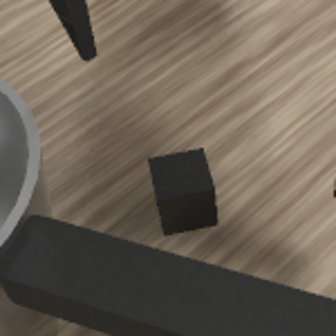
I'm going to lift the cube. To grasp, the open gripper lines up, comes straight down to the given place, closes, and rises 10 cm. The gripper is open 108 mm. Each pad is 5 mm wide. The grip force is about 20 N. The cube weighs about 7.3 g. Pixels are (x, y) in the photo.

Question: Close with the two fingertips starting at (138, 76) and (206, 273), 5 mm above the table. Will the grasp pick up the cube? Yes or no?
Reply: Yes
